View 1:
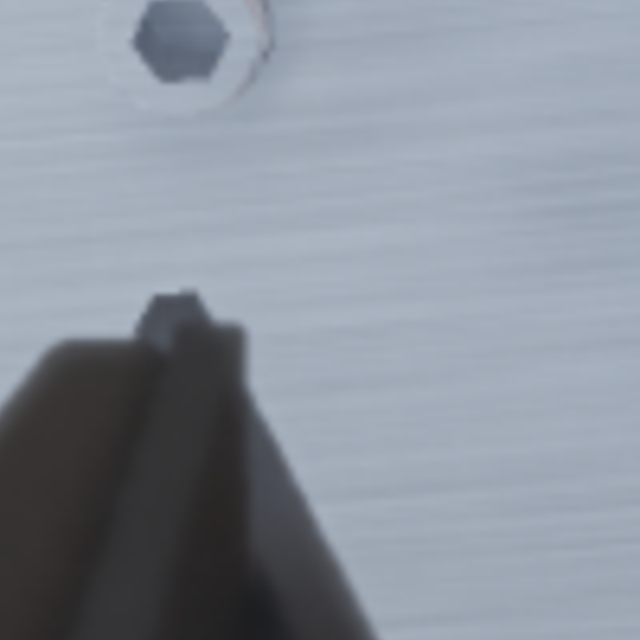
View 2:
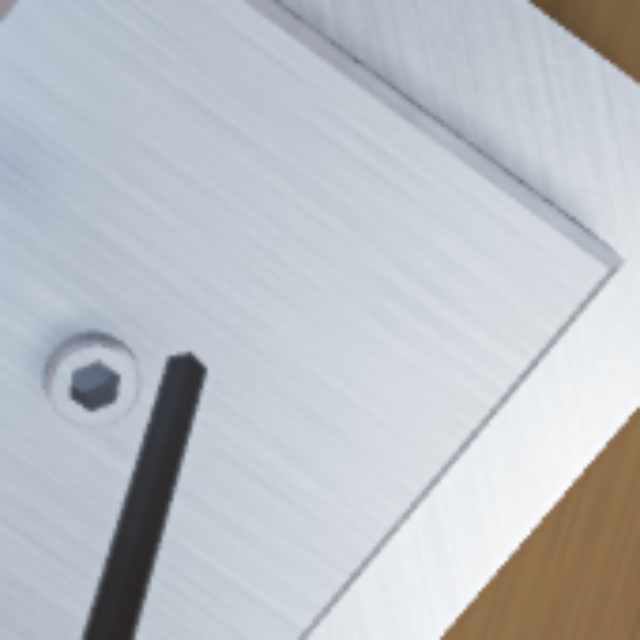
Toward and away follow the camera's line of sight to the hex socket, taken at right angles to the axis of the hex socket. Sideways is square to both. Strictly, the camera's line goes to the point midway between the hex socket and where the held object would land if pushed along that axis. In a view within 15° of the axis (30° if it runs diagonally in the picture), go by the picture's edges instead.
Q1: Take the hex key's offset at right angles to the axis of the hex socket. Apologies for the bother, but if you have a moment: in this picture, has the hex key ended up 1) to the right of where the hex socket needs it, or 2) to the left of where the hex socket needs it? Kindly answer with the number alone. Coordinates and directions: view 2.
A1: 1
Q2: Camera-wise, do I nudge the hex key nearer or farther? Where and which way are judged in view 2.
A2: farther
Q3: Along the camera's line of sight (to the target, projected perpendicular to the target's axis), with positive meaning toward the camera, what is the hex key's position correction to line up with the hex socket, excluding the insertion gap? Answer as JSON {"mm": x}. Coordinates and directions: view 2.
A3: {"mm": -4.0}
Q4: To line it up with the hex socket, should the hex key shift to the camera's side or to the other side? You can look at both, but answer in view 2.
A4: the other side
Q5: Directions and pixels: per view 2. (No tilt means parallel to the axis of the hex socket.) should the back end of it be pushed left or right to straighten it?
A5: right
